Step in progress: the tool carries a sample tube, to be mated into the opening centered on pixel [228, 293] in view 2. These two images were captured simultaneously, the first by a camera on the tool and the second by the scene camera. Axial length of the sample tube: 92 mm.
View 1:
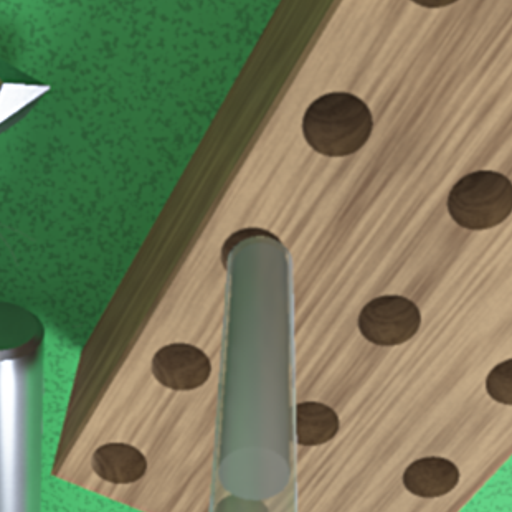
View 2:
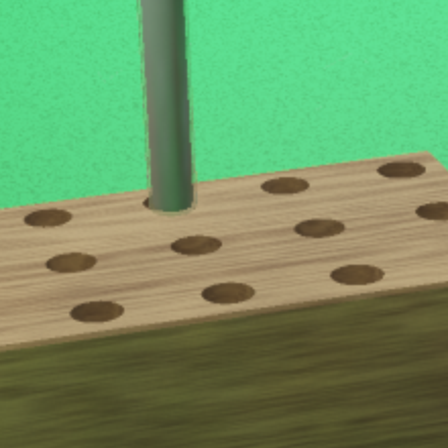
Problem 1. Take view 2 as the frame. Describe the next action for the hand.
Move the sample tube 11.3 mm right and 7.8 mm away from the camera. Then guide it straight in.
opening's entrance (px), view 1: (253, 255)
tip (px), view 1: (260, 261)
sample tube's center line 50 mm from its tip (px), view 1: (254, 470)
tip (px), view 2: (173, 208)
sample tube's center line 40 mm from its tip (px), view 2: (163, 31)
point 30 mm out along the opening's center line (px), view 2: (222, 168)
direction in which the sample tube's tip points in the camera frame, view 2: [0.07, 0.89, 0.46]
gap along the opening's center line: 24.2 mm
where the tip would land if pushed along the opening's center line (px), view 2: (178, 309)
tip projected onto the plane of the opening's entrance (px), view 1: (262, 191)
